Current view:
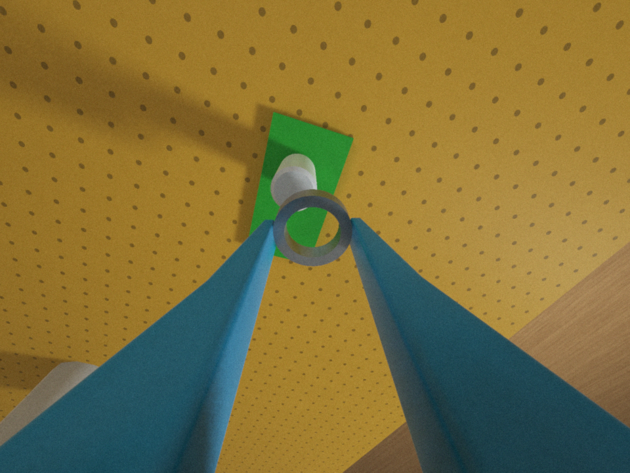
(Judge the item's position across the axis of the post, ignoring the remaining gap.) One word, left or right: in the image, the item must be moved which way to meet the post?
left

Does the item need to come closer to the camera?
Yes.
